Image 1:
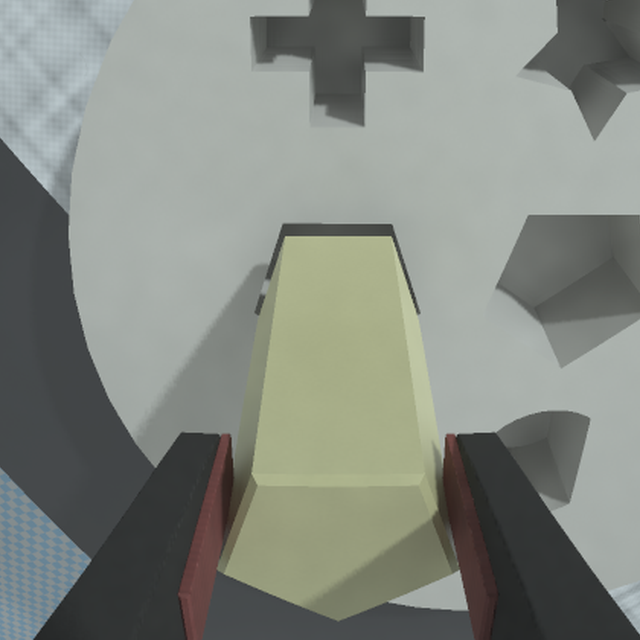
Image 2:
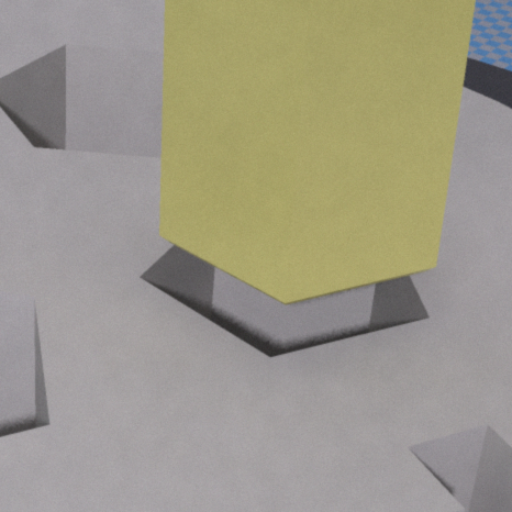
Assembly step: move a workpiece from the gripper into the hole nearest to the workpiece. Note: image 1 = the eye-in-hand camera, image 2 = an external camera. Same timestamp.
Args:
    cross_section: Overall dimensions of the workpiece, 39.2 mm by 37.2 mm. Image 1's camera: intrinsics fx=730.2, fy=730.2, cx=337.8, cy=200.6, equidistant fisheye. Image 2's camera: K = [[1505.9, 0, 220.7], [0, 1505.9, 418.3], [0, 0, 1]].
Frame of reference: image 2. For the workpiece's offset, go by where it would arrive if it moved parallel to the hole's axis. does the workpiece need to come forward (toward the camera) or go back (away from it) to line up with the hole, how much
back, 2.2 mm
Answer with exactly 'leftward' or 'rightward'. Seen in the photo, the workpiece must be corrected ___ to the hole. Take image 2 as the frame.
leftward
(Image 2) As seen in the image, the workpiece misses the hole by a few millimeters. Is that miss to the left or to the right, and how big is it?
To the right, 1.1 mm
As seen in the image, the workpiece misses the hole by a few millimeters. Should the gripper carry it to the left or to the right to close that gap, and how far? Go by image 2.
To the left, 1.1 mm
